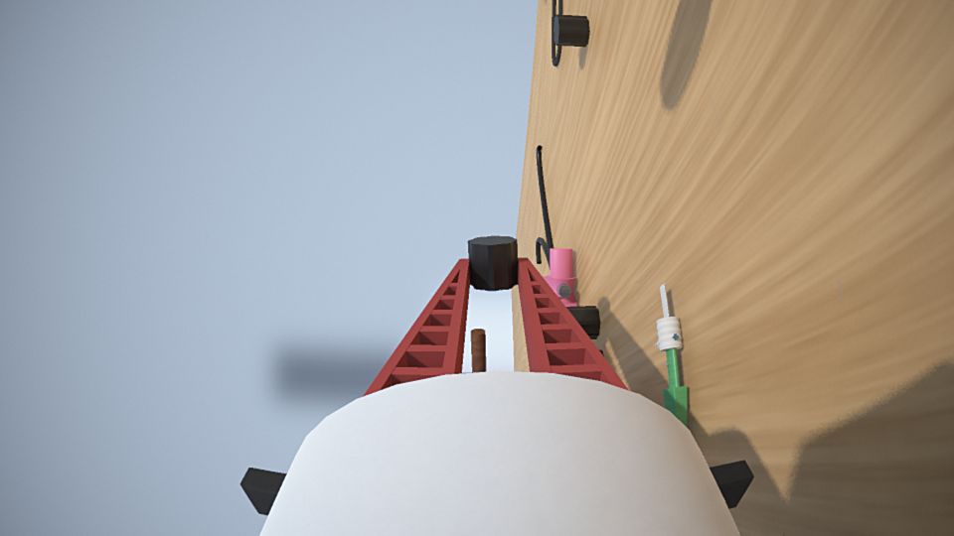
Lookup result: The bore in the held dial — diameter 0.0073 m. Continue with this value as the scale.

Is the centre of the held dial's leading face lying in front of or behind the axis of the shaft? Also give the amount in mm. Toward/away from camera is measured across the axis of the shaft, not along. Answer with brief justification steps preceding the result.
Leading end at [494, 284], shaft at [478, 331]
Gap along the axis ≈ 22.1 mm
Pushed straight on, it lands at [494, 329]
Its miss has a component of 1.1 px away from the viewer
Scale that way ≈ 0.89 px/mm
Offset = 1.1 / 0.89 = 1.2 mm
So: behind, 1.2 mm
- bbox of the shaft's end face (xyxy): [470, 328, 485, 334]
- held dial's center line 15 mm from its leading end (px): [492, 251]
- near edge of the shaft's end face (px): [477, 334]
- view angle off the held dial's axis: 73 deg
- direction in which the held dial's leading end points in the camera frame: [0.05, 0.96, 0.26]
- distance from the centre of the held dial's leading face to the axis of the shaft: 7.9 mm
